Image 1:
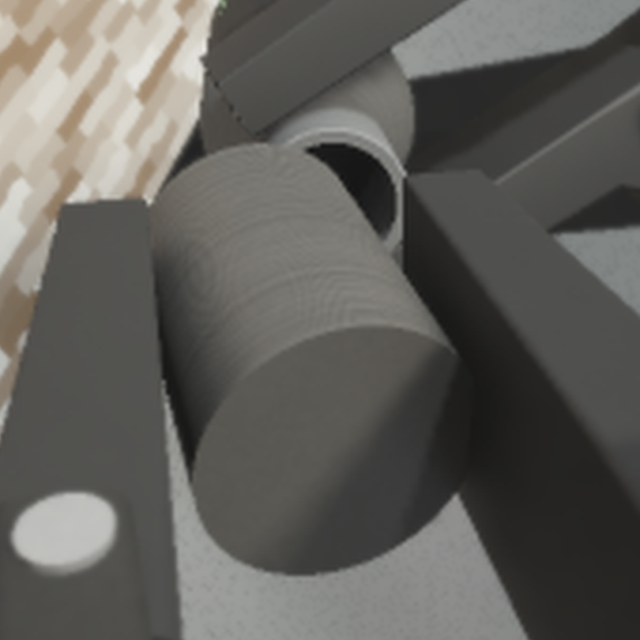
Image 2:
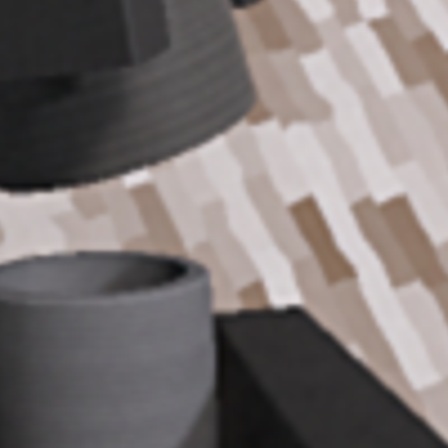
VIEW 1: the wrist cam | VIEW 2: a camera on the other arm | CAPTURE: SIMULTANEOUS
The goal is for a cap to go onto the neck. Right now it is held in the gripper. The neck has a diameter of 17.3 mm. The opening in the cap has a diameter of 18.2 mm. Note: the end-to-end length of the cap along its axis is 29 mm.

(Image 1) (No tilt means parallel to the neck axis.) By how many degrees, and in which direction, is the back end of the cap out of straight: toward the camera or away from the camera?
13°, away from the camera

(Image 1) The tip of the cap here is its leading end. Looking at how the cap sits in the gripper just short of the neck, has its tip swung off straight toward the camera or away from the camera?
Its tip has swung 13° toward the camera.

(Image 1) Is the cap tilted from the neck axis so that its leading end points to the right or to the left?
left

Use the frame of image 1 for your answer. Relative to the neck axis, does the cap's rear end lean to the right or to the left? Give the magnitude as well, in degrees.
right, 11°

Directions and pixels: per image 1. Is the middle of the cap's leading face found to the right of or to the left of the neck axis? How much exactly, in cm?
left, 0.94 cm

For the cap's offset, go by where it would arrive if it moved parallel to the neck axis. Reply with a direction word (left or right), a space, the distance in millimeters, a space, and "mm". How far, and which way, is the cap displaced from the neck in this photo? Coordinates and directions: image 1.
left 9.4 mm

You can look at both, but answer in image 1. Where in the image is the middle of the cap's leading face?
(246, 244)

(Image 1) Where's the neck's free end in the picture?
(332, 205)

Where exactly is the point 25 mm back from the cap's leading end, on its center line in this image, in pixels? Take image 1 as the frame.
(325, 417)

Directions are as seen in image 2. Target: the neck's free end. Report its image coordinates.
(90, 272)

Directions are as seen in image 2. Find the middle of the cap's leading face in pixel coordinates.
(119, 137)

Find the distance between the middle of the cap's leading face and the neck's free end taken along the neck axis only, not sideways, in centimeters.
0.88 cm

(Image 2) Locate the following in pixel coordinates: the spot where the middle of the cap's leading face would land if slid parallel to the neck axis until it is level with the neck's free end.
(124, 248)

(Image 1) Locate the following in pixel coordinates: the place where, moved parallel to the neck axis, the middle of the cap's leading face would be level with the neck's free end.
(245, 214)

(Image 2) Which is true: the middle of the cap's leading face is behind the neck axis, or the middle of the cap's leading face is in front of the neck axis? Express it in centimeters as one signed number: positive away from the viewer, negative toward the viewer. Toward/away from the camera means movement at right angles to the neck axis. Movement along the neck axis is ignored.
+0.91

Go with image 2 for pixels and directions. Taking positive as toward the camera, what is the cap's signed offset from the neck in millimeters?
-9.1 mm

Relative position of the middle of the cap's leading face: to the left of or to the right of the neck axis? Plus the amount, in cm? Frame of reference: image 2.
right, 0.27 cm
